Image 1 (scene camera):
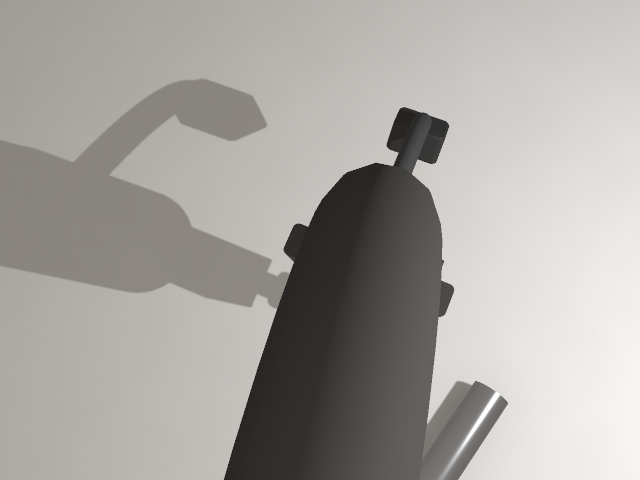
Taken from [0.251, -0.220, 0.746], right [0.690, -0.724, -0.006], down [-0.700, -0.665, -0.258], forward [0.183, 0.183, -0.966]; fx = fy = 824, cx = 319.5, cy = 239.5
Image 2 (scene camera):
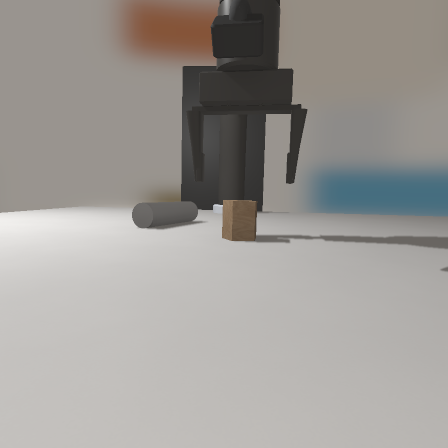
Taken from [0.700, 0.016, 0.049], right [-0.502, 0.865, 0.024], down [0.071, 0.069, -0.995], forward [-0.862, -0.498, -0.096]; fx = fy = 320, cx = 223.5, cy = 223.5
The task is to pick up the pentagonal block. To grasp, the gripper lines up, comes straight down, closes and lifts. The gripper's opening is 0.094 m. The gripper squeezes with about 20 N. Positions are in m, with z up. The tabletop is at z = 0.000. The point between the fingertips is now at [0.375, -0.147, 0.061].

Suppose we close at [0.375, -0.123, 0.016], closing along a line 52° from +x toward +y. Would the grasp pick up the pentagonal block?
No
